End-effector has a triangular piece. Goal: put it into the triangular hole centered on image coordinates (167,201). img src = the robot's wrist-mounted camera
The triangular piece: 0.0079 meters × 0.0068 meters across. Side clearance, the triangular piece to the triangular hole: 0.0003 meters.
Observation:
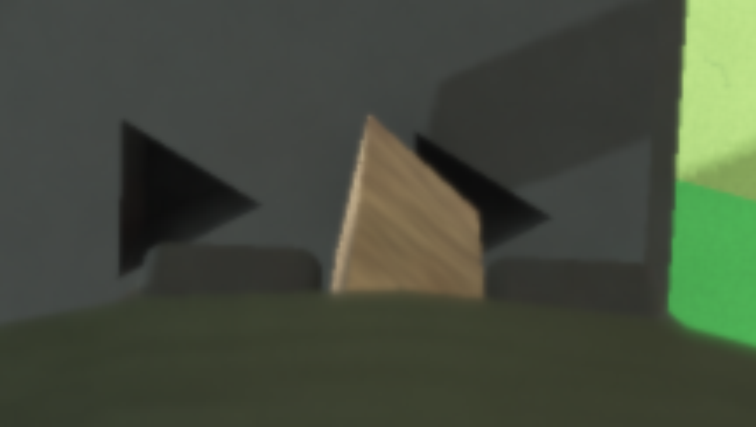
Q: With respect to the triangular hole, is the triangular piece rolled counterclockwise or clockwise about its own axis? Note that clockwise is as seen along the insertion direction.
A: Clockwise
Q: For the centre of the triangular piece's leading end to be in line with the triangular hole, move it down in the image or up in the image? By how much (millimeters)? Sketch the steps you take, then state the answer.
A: Tip at (394,194), triangular hole at (167,201)
Gap along the axis ≈ 1.3 mm
Pushed straight in, it lands at (395,189)
Its miss has a component of 10.2 px up in the image
Scale that way ≈ 18.24 px/mm
Offset = 10.2 / 18.24 = 0.6 mm
=> Down, 0.6 mm
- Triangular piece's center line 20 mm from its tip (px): (389,279)
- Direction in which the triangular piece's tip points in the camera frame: [-0.04, -0.20, 0.98]
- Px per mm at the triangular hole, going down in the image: 18.3
